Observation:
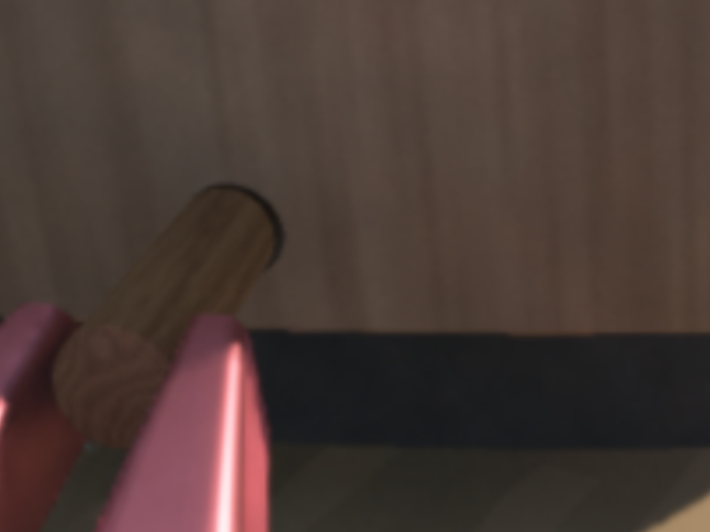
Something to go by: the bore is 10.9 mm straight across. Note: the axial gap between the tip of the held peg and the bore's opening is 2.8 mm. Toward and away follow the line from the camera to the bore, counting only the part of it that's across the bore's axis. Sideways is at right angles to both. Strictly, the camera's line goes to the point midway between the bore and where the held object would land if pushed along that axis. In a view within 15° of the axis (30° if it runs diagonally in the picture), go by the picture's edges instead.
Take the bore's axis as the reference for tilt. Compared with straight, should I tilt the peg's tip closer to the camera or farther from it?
Closer to the camera.
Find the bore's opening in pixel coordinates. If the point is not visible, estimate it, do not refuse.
(233, 230)
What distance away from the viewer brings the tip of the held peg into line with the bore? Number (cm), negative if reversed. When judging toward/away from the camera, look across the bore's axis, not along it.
+0.07
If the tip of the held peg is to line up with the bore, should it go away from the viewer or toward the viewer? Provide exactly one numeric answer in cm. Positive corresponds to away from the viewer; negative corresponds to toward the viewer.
+0.07
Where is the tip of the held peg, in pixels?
(225, 236)
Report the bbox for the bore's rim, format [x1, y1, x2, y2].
[183, 183, 284, 276]
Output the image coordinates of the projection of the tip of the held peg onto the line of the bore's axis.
(226, 244)
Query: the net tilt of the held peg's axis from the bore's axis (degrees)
13°
